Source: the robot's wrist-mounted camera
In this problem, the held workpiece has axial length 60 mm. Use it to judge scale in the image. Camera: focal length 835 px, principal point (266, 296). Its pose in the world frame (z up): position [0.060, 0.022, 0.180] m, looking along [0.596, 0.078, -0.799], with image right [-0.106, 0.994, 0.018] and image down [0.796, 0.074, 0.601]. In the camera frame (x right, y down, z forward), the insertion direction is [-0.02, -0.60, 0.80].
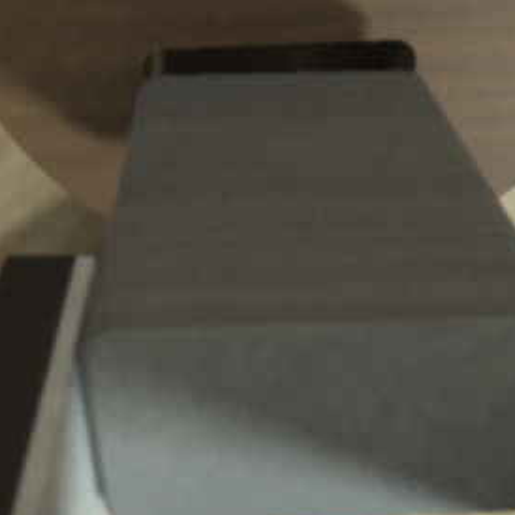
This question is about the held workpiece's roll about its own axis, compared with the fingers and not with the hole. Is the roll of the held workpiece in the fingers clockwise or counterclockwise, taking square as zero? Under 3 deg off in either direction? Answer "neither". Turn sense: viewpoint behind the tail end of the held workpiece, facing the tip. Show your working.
Across its tip, its midline runs from (147, 150) to (415, 143)
Square in the fingers, that would run from (147, 149) to (415, 144)
So it's rolled about 0°
Final answer: neither
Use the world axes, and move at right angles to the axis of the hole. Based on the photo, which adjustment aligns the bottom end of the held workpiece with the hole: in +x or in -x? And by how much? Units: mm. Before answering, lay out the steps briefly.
Move right ≈ 0.0 mm, along [-0.18, 0.98, 0.00]
Move away from the camera ≈ -0.1 mm, along [0.98, 0.18, 0.00]
x: 0.0 × -0.18 + -0.1 × 0.98 = -0.1 mm
Final answer: -x, 0.1 mm
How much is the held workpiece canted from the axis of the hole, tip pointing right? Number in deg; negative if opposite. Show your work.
Tip at (282, 147)
50 mm back along its center line: (319, 363)
If it were straight, that would be at (300, 388)
The difference has a component of 21.1 px right
At about 10.67 px/mm, that's 21.1 / 10.67 = 2.0 mm
Its tail end leans asin(2.0 / 50) = 2° that way, so its tip points left
Final answer: -2
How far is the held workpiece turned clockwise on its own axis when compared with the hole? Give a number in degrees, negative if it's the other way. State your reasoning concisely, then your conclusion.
Across its tip, its midline runs from (147, 150) to (415, 143)
Matched to the hole, that would run from (148, 154) to (416, 139)
So it's rolled about 2° clockwise
Final answer: 2
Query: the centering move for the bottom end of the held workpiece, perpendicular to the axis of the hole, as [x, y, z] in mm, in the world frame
[-0.1, 0.0, 0.0]
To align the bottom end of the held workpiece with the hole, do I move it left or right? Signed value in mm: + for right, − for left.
0.0
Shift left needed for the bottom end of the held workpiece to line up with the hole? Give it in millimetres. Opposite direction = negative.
0.0
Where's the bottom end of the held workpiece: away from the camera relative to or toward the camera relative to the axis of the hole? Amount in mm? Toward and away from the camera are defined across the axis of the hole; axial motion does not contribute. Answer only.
away, 0.1 mm
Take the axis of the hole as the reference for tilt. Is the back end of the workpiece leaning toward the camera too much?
Yes
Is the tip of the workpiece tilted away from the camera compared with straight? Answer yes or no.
yes
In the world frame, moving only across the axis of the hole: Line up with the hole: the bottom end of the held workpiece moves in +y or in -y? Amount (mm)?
0.0 mm
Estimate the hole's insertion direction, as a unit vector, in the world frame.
[0.00, 0.00, -1.00]
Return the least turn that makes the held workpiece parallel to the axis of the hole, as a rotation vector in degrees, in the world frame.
[2, 4, 0]
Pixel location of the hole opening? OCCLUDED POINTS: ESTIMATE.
(280, 116)
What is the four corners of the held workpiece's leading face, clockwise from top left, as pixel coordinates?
(141, 78), (423, 73), (409, 208), (153, 215)
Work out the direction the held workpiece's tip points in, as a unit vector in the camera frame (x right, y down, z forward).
[-0.05, -0.55, 0.83]
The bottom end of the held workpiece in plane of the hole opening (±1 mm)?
no
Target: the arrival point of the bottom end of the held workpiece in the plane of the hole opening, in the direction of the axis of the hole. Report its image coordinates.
(280, 117)
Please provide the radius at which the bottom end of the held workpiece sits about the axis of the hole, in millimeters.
0.1 mm
